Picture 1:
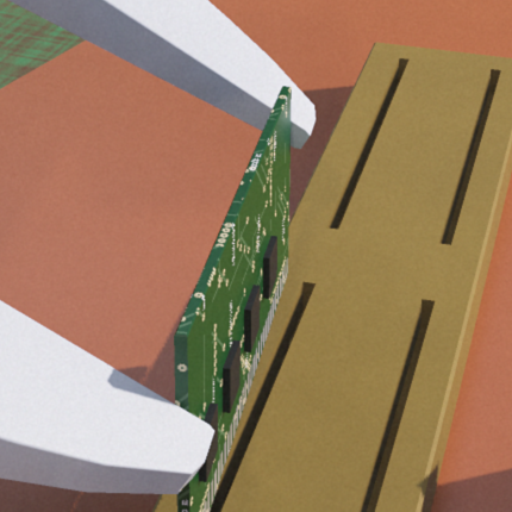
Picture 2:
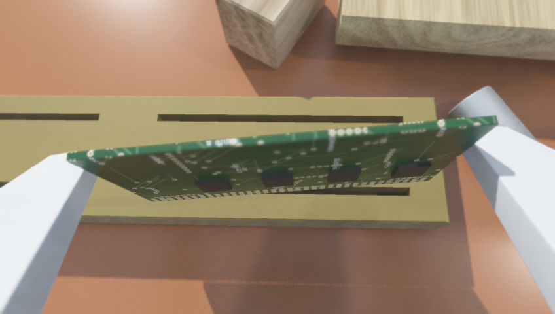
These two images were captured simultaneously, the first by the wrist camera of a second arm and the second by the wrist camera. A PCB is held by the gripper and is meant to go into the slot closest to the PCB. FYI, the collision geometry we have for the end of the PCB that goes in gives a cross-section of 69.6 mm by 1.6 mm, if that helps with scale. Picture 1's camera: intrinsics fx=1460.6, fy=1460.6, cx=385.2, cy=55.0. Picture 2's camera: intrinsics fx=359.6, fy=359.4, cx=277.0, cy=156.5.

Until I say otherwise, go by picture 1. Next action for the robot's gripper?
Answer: Swing the PCB's back end 3° nearer to the camera, pivoting on its lower end. Twist it 5° clockwise, as seen from its back end. Move the PCB 1.7 mm to the right and 2.3 mm further from the camera. Then slide it straight in.
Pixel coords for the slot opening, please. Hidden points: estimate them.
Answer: [252, 416]
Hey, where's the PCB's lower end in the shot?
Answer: [241, 399]
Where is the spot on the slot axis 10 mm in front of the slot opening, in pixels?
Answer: [252, 363]
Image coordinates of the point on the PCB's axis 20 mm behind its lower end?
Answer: [241, 284]
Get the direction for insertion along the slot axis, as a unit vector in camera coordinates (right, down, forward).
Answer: [-0.03, 0.89, 0.45]
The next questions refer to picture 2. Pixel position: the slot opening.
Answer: [277, 189]
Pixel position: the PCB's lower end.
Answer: [286, 188]
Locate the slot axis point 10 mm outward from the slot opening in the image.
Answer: [275, 180]
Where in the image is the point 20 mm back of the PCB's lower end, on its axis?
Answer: [280, 165]
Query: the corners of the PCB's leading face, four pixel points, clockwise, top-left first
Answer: [158, 195], [421, 175], [422, 181], [157, 201]
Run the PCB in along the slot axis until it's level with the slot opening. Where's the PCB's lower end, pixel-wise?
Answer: [287, 193]
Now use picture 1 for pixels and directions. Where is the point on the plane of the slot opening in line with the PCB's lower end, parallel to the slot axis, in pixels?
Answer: [241, 427]
